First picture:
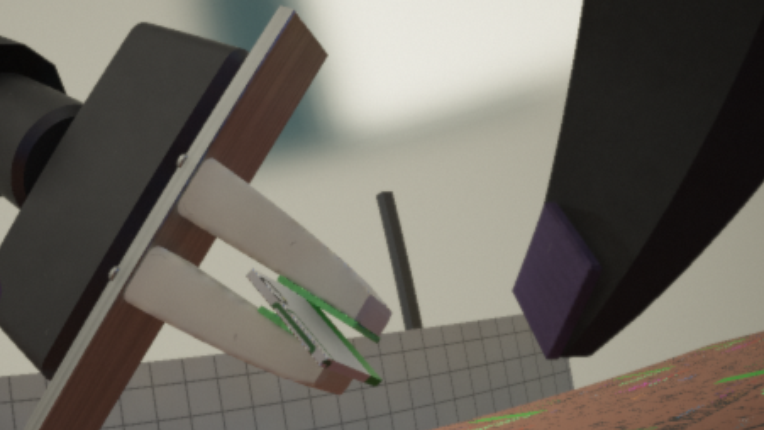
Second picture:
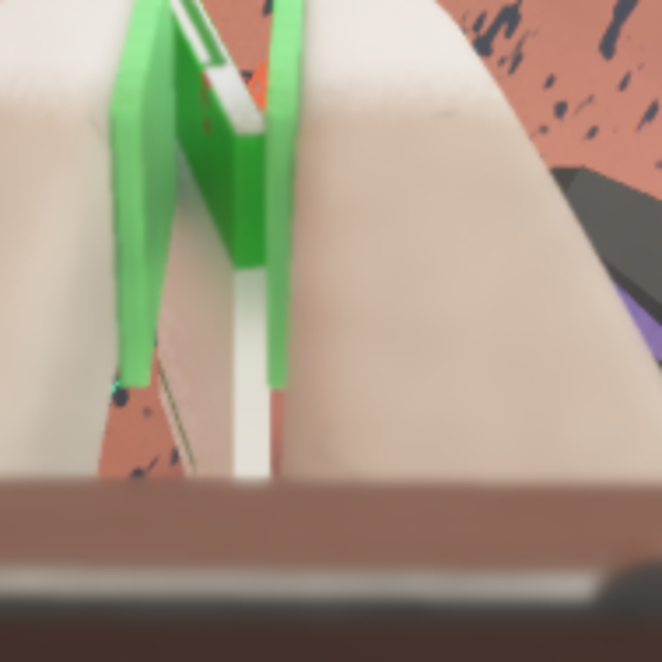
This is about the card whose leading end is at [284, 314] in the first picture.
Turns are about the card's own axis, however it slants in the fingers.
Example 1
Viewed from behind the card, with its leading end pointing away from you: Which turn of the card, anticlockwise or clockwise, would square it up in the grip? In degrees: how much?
Clockwise, 15 deg

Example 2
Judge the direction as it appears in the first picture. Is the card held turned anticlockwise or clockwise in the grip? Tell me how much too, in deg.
Clockwise, 15 deg

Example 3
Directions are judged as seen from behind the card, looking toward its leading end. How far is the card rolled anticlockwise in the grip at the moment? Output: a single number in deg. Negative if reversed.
+15

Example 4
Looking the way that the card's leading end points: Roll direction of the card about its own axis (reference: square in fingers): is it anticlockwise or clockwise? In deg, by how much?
Anticlockwise, 15 deg
